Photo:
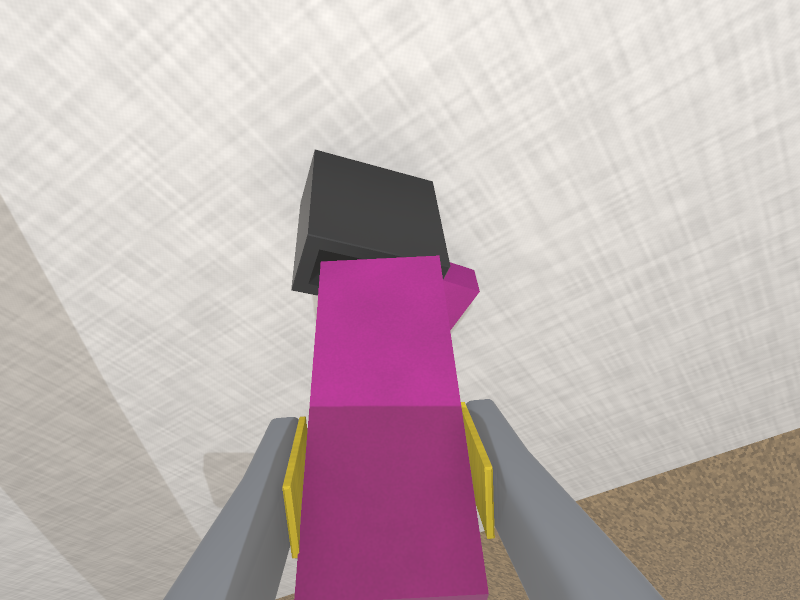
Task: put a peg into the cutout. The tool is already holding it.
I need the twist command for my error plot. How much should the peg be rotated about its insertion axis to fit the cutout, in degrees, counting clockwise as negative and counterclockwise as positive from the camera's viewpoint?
-21.0°

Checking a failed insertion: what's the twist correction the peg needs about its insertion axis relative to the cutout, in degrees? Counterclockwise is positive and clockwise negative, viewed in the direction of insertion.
-21.0°

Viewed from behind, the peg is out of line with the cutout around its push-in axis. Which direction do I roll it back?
Clockwise

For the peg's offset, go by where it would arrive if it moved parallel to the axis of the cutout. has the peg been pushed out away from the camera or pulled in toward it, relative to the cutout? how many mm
pulled in toward the camera, 3.6 mm

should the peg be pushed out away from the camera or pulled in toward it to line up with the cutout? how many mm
pushed out away from the camera, 3.6 mm

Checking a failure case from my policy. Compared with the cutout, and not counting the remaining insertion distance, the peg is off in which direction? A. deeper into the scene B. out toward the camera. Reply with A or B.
B

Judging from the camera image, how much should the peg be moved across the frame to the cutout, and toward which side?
4.0 mm toward the left

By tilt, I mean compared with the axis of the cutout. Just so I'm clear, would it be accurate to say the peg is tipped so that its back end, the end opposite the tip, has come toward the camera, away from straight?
No

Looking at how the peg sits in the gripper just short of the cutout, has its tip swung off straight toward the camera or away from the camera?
Its tip has swung 1.9° toward the camera.
